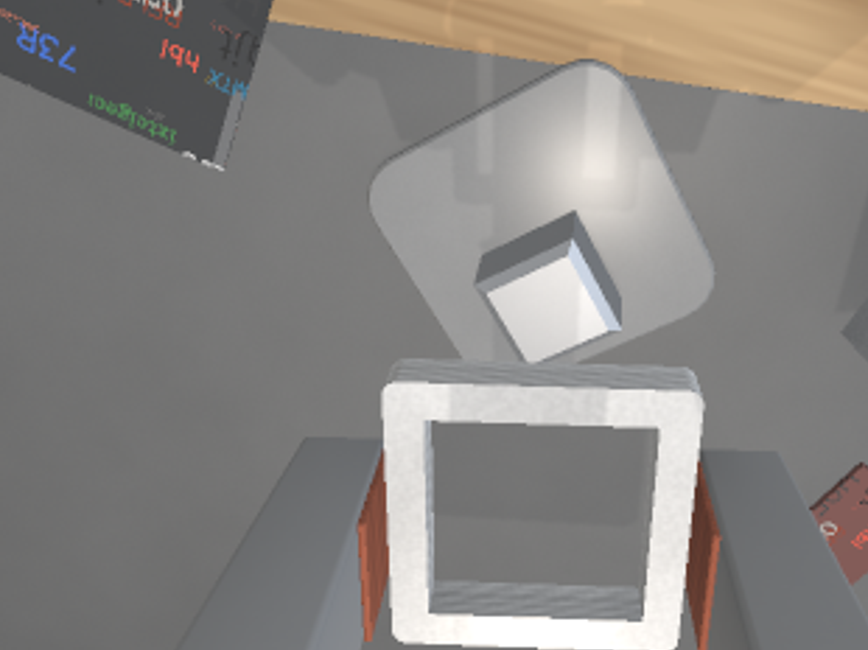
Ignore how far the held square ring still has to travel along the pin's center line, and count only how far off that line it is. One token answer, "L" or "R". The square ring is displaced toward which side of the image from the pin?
R
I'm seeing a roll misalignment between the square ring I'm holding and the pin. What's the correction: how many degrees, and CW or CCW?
29° CCW
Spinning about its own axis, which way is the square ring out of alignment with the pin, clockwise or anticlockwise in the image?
It's out clockwise.
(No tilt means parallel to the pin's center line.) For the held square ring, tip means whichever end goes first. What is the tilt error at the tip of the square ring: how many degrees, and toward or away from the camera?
8° away from the camera
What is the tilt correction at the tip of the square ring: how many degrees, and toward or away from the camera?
8° toward the camera
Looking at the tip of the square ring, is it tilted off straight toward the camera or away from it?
Away
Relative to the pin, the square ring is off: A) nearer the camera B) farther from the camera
A
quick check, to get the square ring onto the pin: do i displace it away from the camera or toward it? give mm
away from the camera, 19.4 mm
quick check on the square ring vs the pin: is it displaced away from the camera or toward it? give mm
toward the camera, 19.4 mm
